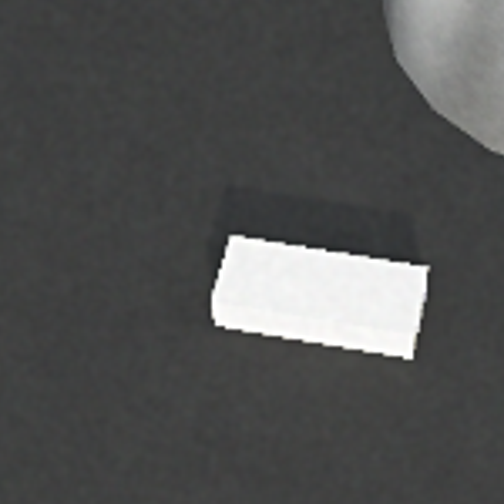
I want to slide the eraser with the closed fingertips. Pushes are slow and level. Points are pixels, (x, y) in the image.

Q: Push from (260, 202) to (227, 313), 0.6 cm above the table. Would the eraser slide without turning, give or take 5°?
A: No
